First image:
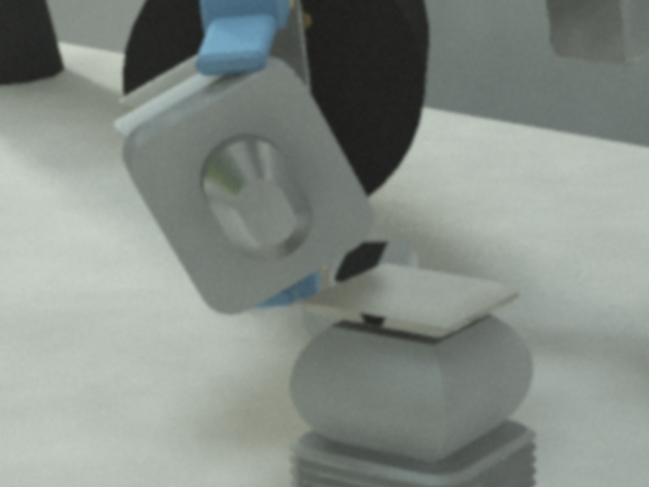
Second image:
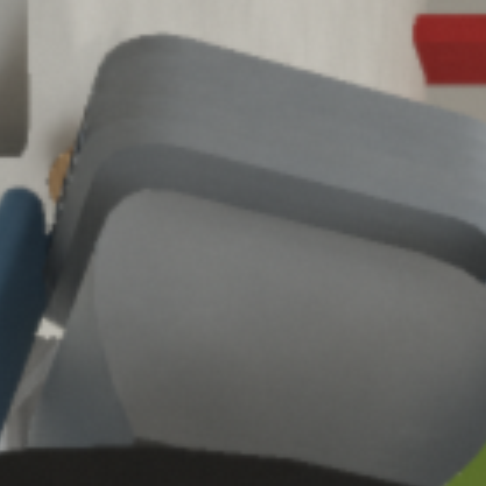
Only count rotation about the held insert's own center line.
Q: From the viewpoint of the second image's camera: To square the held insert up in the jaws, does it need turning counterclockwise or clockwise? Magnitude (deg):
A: Counterclockwise, 21 degrees
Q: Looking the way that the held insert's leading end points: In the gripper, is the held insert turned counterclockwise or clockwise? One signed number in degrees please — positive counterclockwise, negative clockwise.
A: -21
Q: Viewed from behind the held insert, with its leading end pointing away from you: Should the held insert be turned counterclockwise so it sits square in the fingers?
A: Yes
